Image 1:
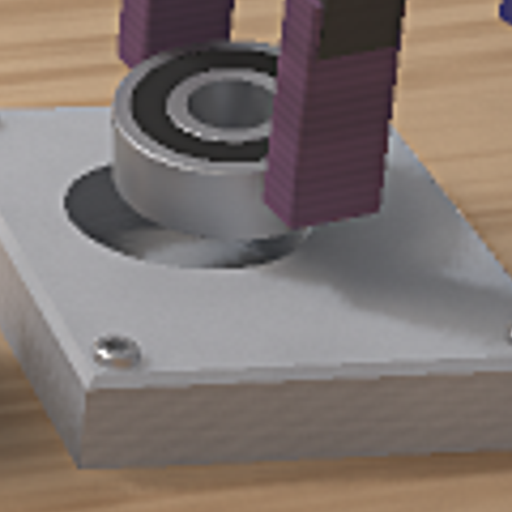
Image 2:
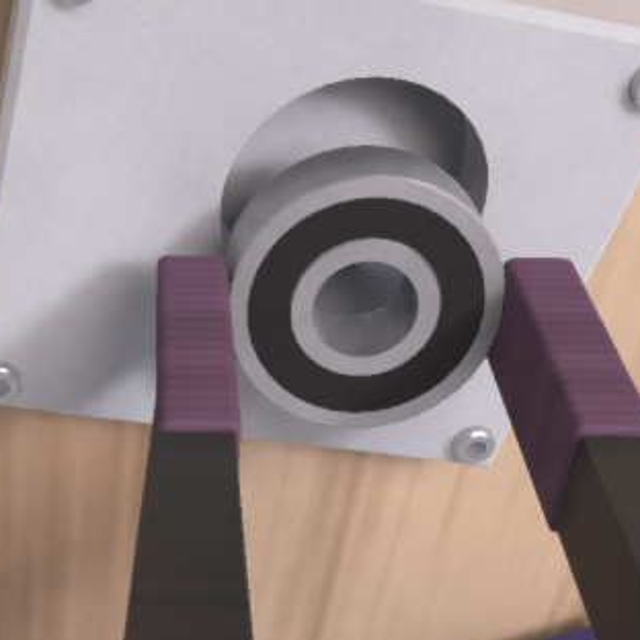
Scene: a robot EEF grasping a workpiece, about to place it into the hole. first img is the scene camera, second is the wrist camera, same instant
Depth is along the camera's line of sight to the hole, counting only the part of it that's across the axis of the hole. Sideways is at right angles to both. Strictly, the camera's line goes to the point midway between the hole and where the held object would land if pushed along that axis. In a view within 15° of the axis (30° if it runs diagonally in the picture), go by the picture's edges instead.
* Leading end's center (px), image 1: (232, 170)
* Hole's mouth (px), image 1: (186, 213)
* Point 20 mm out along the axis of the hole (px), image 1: (199, 83)
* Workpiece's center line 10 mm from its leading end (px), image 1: (232, 111)
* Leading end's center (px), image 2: (353, 273)
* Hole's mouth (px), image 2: (353, 204)
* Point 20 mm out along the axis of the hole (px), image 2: (386, 290)
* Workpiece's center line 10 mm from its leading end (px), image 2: (363, 306)
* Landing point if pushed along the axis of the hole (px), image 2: (345, 249)
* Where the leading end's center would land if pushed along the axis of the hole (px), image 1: (228, 207)
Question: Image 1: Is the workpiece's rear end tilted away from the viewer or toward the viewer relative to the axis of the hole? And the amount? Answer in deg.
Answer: Toward, 9°
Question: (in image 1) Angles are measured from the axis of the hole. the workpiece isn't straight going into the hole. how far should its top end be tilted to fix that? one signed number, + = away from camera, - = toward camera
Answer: +9°
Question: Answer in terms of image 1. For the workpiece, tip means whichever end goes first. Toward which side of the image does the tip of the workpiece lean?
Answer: Right
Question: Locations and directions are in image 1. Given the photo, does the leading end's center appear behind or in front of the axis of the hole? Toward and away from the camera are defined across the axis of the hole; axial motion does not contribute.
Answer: Behind
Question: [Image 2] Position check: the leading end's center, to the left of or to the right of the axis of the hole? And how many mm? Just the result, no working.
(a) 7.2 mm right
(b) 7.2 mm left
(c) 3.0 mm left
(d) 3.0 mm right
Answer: c
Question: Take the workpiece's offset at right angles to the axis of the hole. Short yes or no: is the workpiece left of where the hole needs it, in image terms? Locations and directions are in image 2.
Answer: Yes
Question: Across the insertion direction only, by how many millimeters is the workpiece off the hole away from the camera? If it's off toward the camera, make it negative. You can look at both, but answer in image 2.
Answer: +6.0 mm
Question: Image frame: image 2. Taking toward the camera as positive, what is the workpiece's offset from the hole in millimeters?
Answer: -6.0 mm
